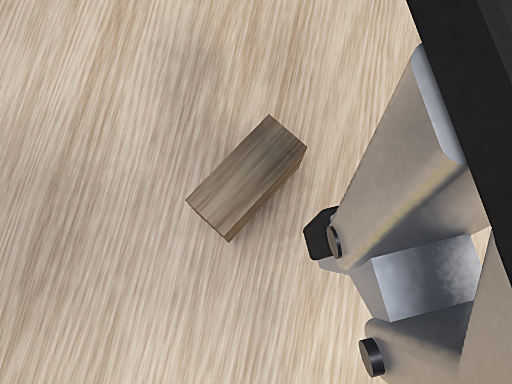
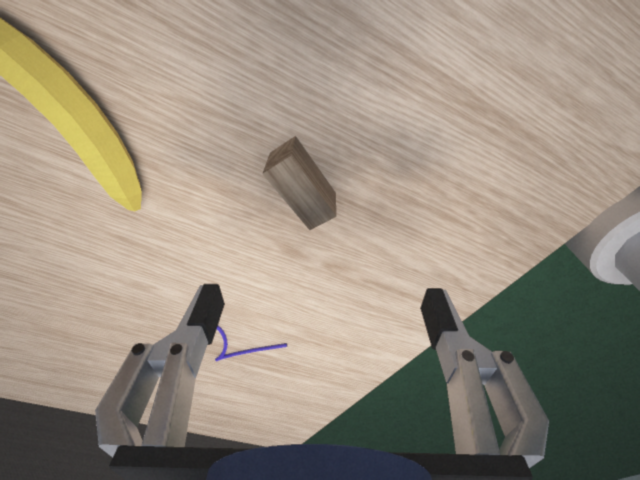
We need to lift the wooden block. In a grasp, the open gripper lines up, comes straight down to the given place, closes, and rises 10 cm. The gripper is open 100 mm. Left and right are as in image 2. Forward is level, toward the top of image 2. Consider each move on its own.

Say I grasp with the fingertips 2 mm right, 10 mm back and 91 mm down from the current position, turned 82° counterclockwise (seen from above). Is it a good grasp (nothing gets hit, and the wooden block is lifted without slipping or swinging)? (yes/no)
no

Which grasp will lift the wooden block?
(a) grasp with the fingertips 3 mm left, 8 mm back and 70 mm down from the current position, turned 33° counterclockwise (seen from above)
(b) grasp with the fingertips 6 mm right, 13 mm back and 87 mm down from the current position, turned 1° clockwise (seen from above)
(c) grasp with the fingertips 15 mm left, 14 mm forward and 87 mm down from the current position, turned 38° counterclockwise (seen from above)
(c)

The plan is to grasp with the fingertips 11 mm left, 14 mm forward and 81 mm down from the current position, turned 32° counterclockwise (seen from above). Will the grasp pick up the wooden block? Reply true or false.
true

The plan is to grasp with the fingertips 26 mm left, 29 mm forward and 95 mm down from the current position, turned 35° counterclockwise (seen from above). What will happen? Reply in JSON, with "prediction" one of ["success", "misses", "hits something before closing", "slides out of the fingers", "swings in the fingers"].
{"prediction": "success"}

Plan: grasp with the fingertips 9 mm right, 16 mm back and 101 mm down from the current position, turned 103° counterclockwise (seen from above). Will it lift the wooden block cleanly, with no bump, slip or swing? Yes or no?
No

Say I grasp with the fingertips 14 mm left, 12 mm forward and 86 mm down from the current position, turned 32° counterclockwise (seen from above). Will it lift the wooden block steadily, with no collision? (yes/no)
yes

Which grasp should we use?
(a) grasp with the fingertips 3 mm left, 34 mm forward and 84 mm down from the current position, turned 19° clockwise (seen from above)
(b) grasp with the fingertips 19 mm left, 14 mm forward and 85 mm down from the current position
(b)

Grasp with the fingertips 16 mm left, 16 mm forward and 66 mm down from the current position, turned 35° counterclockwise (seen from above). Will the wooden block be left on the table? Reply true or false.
true

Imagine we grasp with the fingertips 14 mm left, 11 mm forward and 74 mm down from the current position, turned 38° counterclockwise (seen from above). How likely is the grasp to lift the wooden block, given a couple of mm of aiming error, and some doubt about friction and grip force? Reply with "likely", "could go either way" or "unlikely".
could go either way

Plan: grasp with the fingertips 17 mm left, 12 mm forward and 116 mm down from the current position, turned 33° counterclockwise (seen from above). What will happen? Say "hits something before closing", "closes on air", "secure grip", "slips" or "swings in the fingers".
hits something before closing
